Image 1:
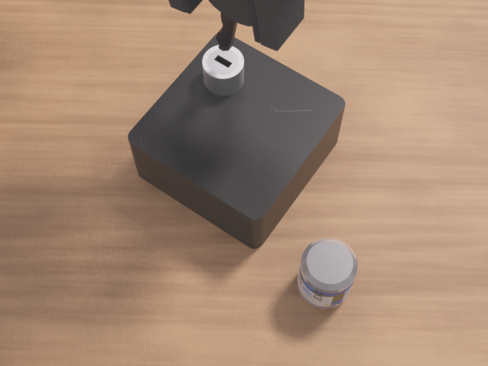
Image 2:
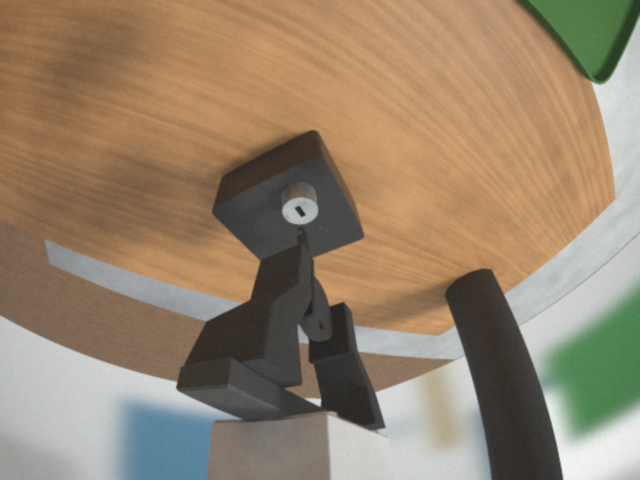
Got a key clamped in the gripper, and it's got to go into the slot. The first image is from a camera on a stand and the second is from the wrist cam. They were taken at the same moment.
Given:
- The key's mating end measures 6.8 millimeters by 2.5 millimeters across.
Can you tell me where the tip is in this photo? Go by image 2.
(300, 228)

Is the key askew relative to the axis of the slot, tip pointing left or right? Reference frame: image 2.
Left

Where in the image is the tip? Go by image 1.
(222, 47)

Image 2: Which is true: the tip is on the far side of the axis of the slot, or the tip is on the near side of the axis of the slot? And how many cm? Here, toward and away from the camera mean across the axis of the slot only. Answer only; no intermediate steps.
Far side, 0.1 cm

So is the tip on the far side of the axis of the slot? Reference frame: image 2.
Yes

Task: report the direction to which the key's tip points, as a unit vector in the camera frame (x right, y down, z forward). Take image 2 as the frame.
[-0.17, -0.82, 0.55]

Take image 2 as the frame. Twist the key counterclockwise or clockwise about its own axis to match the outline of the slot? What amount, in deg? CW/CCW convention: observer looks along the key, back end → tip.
Clockwise, 1 deg

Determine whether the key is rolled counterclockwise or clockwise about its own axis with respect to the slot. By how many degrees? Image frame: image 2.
Counterclockwise, 1 deg

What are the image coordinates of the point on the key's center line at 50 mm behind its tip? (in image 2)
(318, 336)

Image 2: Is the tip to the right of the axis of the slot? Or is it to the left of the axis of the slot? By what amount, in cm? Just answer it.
0.0 cm

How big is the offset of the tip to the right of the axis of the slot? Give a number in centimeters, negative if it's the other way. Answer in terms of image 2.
0.0

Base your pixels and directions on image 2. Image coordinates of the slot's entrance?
(300, 211)

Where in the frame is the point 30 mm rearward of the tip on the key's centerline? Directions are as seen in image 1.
(231, 3)

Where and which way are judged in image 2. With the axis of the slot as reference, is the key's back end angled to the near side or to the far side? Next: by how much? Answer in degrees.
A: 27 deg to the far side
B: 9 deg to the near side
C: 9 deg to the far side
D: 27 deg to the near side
C

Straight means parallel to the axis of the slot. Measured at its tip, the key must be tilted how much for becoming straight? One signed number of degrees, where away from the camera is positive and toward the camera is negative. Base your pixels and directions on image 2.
+9°

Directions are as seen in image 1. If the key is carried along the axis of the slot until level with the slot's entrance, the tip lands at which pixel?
(223, 63)

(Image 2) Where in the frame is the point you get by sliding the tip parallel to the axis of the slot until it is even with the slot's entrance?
(299, 212)

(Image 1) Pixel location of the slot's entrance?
(223, 61)

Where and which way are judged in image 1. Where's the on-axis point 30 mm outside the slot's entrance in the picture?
(221, 13)

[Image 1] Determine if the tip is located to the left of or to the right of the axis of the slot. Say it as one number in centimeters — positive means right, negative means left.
0.0
